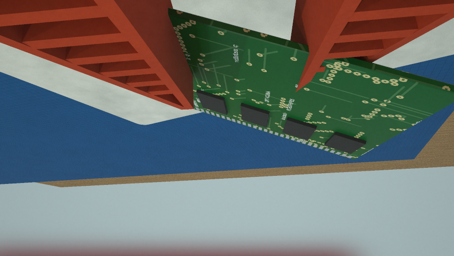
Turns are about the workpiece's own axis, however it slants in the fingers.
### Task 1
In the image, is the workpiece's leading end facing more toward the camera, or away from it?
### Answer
away
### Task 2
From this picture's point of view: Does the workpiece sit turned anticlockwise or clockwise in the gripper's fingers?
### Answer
clockwise
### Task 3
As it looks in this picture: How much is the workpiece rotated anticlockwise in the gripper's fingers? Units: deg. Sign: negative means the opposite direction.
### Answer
-23
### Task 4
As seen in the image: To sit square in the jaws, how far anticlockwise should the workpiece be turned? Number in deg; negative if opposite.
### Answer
23
